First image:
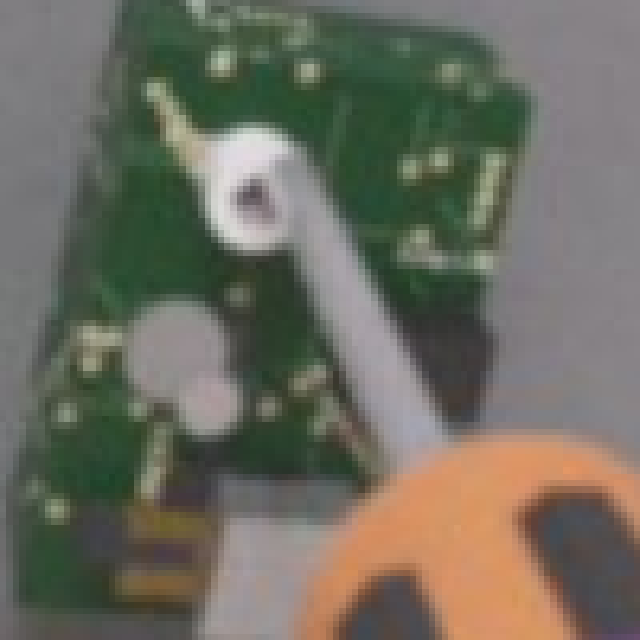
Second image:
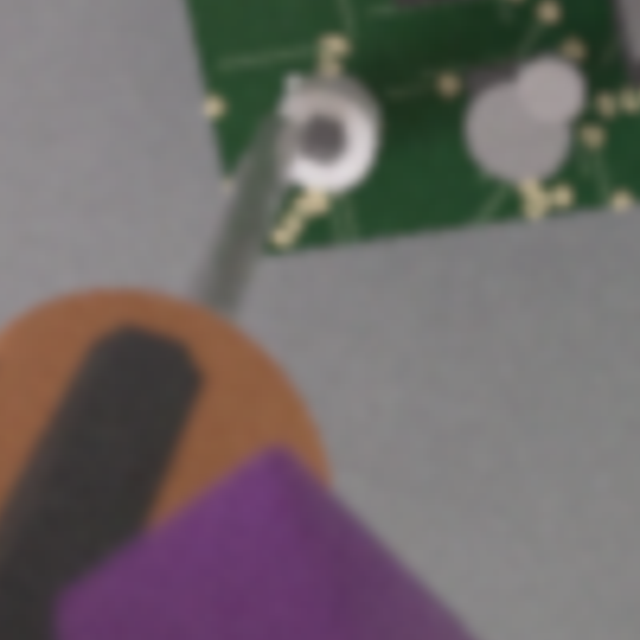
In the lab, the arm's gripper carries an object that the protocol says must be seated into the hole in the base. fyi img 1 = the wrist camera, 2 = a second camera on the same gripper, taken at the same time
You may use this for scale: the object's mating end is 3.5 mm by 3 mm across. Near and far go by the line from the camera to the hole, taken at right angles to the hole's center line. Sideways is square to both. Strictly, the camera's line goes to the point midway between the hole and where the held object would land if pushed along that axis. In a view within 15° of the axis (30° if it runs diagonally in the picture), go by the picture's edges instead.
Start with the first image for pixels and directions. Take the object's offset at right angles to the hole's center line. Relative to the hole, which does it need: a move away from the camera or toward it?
away
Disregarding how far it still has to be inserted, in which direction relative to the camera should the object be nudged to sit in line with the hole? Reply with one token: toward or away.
away
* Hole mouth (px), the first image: (260, 201)
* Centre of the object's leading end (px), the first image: (288, 174)
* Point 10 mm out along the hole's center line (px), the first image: (282, 254)
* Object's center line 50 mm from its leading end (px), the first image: (447, 519)
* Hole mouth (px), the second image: (322, 140)
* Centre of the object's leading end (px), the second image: (280, 135)
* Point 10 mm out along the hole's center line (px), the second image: (308, 180)
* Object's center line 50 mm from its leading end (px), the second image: (167, 403)
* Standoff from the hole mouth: 1.4 mm
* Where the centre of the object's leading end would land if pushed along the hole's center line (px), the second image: (283, 130)
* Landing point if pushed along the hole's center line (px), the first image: (285, 167)
